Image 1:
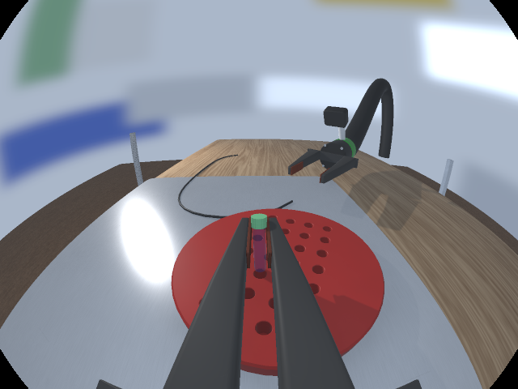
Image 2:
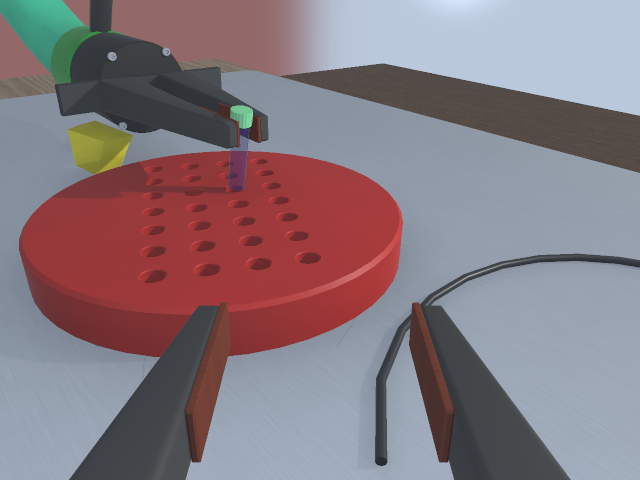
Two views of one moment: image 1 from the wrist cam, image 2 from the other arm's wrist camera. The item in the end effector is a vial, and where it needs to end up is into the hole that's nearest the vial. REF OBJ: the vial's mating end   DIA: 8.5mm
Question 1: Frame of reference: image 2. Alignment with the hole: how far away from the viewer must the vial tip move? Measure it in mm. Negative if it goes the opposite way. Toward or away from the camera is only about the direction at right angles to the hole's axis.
3

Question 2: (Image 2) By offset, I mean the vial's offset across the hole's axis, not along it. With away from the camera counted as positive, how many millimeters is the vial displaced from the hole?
-3 mm

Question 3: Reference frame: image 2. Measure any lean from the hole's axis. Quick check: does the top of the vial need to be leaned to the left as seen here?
Yes.

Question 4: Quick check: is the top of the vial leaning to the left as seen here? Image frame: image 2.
No.

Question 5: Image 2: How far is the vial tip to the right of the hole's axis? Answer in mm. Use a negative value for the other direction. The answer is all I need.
1

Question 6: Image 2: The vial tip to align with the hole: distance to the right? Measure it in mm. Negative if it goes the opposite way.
-1

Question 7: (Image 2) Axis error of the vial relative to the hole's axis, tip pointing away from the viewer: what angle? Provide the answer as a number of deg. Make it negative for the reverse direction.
9

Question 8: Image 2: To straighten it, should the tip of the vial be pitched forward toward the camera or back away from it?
The tip should be pitched forward toward the camera.

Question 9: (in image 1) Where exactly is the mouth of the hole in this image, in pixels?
[260, 273]

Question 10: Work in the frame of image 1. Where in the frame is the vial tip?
[260, 269]

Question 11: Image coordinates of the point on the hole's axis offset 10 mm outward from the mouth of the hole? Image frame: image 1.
[260, 264]

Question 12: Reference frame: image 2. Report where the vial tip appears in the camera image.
[236, 187]

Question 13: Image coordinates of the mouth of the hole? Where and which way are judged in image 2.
[233, 188]

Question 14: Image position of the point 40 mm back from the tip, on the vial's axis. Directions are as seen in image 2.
[241, 113]

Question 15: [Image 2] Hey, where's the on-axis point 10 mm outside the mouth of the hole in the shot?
[232, 170]

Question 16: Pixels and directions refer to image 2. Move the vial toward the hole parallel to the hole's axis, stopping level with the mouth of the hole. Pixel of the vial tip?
[236, 190]

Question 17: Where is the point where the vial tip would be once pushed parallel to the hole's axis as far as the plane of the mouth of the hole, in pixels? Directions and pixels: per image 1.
[260, 270]
